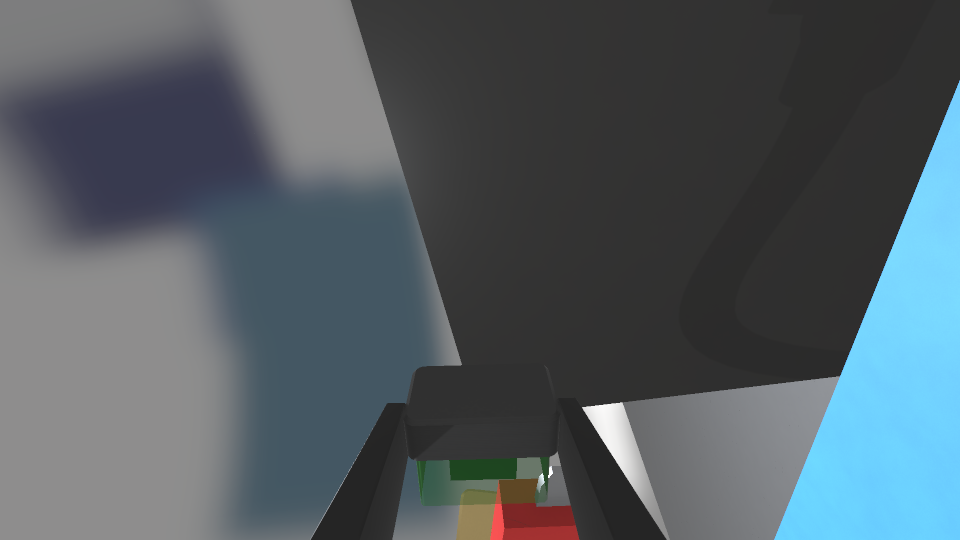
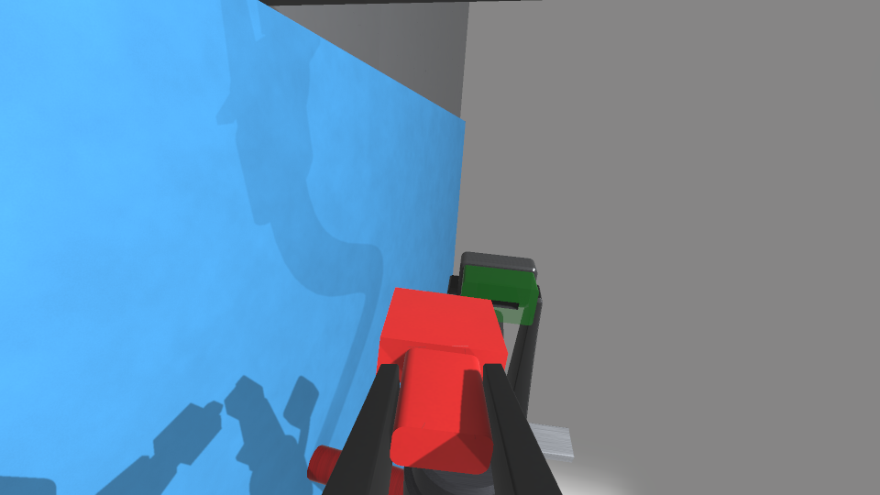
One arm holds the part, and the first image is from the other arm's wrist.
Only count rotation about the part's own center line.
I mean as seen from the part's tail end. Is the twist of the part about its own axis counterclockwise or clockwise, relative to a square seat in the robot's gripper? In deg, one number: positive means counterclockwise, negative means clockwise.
-9
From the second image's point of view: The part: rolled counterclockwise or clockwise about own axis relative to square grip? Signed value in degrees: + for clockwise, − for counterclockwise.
+9
